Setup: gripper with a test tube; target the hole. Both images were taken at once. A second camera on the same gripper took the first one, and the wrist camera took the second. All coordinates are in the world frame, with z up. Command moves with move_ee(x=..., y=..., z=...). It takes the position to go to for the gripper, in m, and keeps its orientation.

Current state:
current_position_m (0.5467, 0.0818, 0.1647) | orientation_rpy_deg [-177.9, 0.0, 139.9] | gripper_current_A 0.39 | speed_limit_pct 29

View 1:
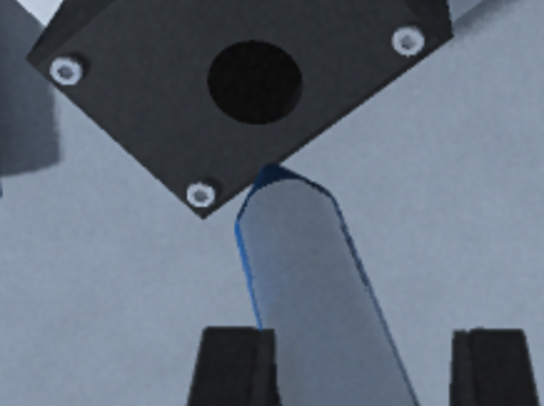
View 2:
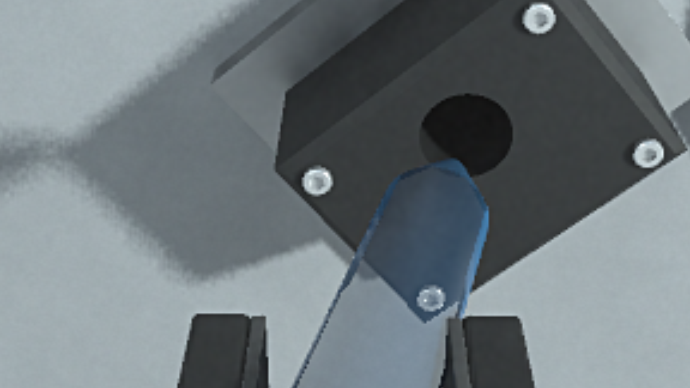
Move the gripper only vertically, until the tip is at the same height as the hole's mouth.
move_ee(x=0.5467, y=0.0818, z=0.1439)
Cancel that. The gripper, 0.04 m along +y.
move_ee(x=0.5467, y=0.1218, z=0.1647)
